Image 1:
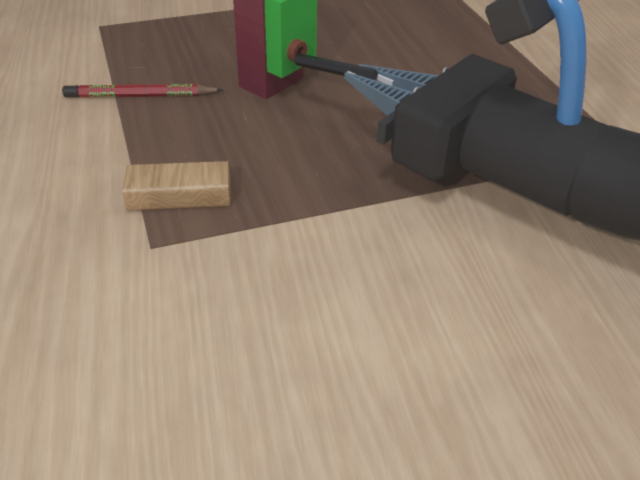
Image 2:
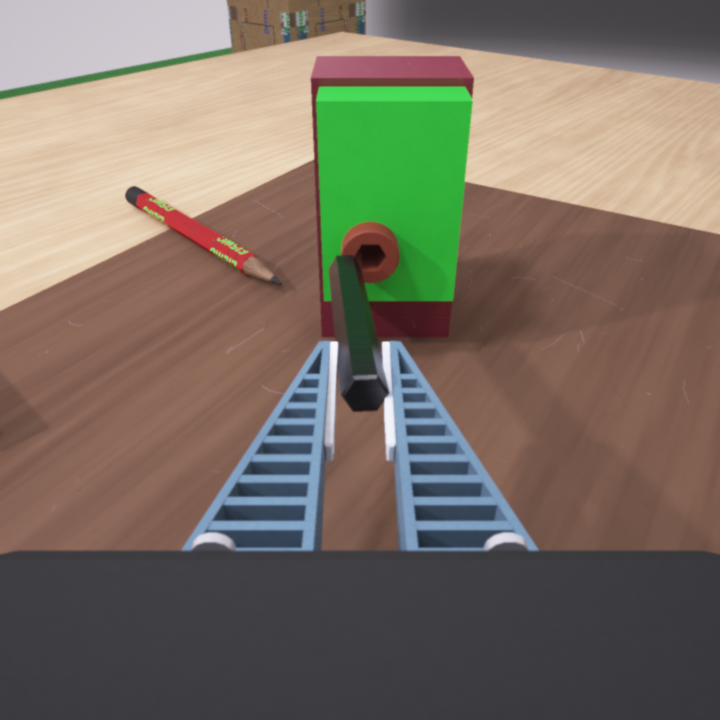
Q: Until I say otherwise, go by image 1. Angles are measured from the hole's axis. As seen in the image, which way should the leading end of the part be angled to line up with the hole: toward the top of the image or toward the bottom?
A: top
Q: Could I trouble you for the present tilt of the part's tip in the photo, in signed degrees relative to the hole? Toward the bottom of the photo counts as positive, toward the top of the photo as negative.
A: +9°
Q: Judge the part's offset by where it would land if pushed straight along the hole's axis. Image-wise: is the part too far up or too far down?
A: Too far down
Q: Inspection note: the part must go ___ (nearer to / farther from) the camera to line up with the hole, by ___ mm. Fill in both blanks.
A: Farther from, 5.0 mm
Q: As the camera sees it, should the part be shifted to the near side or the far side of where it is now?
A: the far side
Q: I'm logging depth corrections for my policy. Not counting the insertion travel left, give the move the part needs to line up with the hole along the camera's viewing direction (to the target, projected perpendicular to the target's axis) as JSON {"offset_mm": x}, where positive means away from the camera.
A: {"offset_mm": 5.0}
